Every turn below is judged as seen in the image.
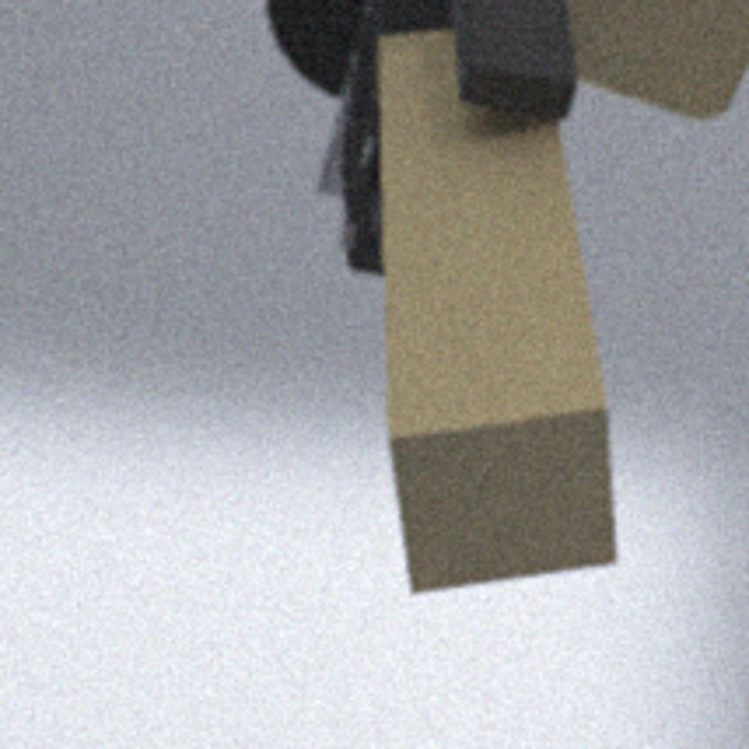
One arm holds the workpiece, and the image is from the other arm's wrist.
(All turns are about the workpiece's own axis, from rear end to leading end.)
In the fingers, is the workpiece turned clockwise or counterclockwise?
Counterclockwise
